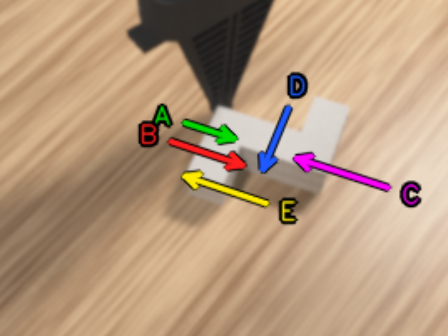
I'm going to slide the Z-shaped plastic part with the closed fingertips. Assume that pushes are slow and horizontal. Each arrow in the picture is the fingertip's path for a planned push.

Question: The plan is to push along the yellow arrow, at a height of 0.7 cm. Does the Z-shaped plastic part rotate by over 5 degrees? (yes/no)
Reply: yes
